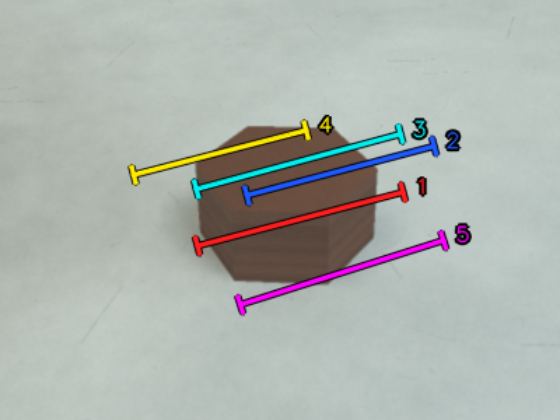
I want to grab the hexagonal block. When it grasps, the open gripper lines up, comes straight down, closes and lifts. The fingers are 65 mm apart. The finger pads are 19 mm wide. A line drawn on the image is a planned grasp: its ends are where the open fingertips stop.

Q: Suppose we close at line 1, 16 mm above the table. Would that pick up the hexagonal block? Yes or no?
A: Yes
